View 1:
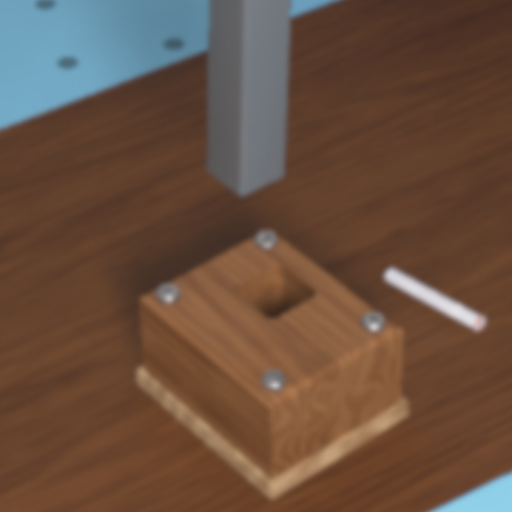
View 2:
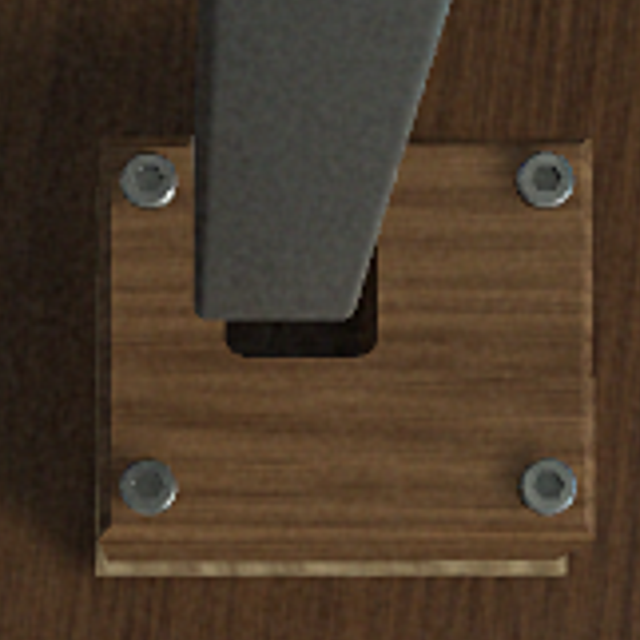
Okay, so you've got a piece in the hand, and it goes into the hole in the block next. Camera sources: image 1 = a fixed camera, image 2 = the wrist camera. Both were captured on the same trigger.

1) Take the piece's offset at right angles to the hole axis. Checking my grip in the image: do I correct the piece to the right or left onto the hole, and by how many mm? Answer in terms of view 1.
Right, 7.0 mm

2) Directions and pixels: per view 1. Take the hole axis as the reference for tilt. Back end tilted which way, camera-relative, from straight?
Away from the camera.

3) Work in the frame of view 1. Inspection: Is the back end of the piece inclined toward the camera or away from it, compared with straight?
The back end is inclined 2° away from the camera.

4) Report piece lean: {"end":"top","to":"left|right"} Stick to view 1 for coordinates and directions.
{"end":"top","to":"right"}

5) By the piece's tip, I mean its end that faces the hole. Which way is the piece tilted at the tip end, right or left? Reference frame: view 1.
Left

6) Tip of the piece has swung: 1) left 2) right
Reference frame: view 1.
1
